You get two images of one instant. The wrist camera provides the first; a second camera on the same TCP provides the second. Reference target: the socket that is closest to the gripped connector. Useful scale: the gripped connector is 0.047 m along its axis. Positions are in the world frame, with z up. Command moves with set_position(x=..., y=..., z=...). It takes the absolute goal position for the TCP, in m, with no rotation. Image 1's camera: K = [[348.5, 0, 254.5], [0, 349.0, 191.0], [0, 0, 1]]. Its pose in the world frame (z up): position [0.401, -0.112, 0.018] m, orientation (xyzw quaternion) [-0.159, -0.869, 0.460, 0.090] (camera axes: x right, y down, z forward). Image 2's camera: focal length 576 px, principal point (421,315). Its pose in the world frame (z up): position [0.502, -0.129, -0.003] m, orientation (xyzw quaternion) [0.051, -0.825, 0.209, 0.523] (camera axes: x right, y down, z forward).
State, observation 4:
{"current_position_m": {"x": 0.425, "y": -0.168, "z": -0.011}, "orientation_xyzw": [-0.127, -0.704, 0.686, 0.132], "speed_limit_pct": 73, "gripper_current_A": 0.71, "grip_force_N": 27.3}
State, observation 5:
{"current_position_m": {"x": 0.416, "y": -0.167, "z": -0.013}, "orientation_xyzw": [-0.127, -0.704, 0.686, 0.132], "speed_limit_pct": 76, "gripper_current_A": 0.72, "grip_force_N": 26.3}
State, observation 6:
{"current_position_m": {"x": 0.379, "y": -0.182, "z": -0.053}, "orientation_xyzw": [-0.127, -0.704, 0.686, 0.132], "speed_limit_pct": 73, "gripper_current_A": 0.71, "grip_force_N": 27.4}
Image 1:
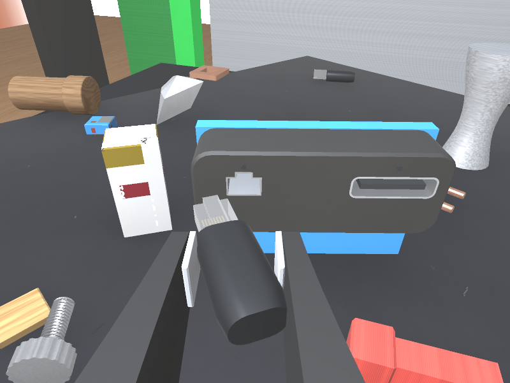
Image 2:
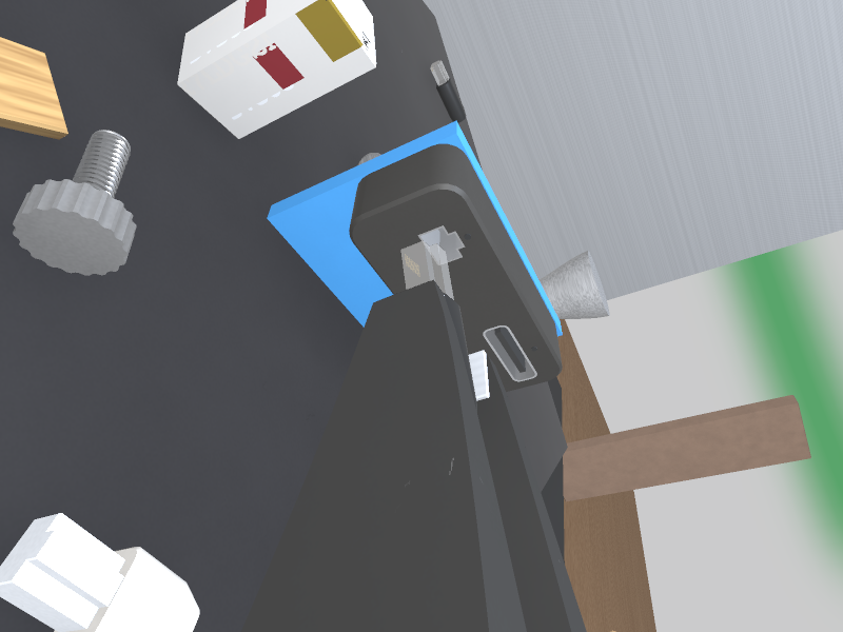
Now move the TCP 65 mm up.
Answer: set_position(x=0.379, y=-0.182, z=0.012)

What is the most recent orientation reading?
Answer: [-0.127, -0.704, 0.686, 0.132]

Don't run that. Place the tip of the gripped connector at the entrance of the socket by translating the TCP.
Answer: set_position(x=0.364, y=-0.192, z=-0.053)

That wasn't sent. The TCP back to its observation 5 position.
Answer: set_position(x=0.416, y=-0.167, z=-0.013)
